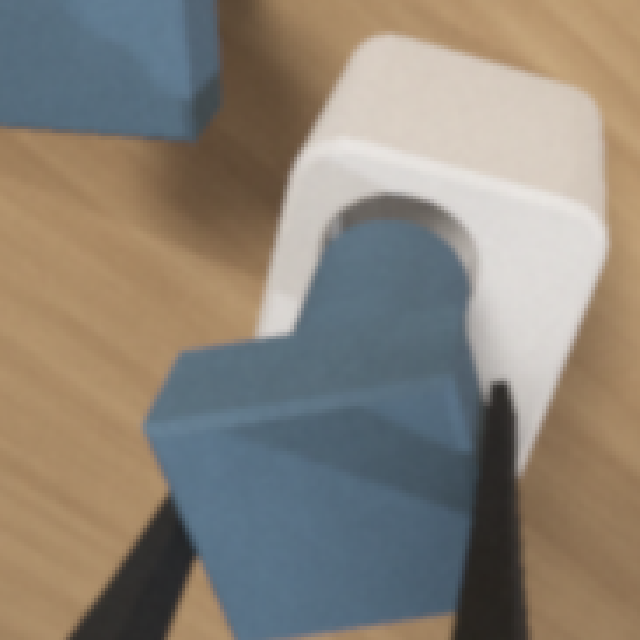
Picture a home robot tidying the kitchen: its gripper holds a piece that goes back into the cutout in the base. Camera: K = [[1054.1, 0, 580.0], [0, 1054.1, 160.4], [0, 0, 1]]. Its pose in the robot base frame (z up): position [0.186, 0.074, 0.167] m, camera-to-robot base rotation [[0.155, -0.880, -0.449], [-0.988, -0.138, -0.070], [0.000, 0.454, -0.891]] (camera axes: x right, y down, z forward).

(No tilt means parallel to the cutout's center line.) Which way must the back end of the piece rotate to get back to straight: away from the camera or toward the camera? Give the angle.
Away from the camera, 2.7°
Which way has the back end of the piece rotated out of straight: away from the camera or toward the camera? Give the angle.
Toward the camera, 2.7°
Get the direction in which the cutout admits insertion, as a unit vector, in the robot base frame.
[0.00, 0.00, -1.00]
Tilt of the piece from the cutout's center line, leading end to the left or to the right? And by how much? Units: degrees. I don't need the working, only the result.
Left, 1.4 degrees
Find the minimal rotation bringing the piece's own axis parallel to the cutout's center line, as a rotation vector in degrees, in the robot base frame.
[-2, -2, 0]
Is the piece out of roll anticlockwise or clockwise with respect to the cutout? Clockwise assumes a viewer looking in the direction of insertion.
Anticlockwise
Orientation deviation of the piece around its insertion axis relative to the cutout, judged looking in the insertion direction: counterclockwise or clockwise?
counterclockwise
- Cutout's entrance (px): [399, 264]
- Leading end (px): [391, 288]
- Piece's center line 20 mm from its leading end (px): [370, 377]
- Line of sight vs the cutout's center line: 33.9 degrees
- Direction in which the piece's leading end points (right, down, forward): [-0.04, -0.42, 0.91]
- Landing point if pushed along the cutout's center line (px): [398, 264]
